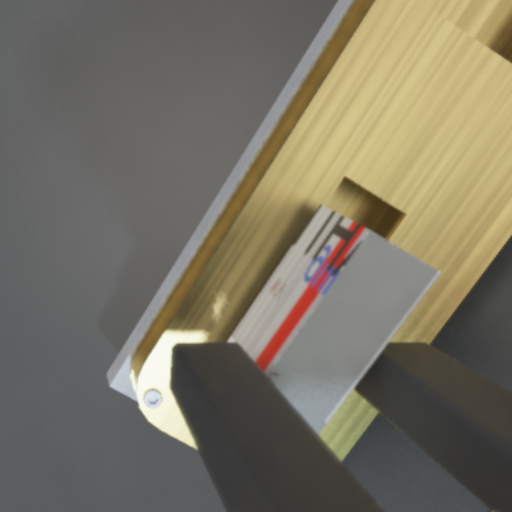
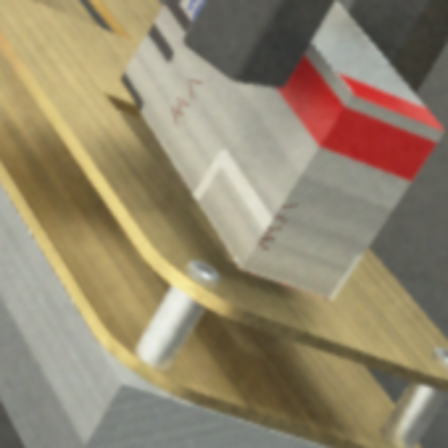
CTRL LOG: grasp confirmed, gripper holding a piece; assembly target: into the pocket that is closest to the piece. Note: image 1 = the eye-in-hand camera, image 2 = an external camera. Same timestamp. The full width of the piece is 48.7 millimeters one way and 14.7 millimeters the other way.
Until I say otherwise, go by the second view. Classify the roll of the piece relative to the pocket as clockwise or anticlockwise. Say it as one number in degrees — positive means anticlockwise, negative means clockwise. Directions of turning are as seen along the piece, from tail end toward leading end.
1

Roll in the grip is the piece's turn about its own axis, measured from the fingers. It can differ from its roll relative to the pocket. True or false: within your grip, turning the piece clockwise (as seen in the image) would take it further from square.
True

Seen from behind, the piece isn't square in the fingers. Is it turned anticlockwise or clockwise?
clockwise

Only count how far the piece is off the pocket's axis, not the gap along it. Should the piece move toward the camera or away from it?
away

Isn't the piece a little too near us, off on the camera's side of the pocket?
Yes
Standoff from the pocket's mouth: 3 mm

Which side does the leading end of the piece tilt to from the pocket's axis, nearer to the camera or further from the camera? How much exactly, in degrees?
Further, 3°
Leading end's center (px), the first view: (279, 325)
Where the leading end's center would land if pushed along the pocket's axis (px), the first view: (274, 321)
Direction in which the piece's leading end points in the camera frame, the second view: [-0.48, 0.81, 0.35]
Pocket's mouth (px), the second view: (207, 188)

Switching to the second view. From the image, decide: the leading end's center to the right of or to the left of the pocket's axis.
Right

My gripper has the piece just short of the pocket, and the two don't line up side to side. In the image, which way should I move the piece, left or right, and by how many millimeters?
Left, 1 mm
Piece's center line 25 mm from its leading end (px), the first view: (314, 368)
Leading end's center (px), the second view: (220, 185)

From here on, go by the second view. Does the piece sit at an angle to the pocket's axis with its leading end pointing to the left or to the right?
Left

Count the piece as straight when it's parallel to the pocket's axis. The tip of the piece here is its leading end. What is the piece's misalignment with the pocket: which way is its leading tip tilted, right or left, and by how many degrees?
Left, 2 degrees
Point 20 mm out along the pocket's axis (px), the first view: (339, 324)
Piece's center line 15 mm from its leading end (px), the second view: (278, 93)
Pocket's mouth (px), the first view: (304, 300)
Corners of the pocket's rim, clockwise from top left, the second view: (103, 92), (189, 125), (322, 294), (227, 260)
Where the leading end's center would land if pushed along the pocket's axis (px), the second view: (208, 205)
